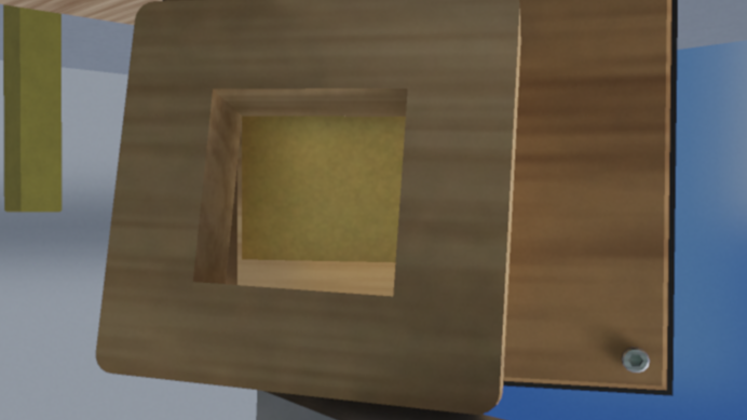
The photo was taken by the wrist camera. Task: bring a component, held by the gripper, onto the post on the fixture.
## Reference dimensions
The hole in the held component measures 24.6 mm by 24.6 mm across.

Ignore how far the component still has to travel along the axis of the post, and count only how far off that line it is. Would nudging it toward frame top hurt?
No
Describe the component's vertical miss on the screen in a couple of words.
Too far down
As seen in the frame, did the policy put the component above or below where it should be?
Below
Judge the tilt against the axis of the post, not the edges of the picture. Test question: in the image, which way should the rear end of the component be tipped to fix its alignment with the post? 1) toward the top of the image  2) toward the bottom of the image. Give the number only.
2
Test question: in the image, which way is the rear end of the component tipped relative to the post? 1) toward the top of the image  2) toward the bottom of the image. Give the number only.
1
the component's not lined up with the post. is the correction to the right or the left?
to the left
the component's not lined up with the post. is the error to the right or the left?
to the right
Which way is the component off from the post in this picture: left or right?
right
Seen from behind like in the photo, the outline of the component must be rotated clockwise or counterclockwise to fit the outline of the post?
counterclockwise
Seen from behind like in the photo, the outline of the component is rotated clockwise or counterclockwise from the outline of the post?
clockwise
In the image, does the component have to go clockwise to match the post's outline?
No.
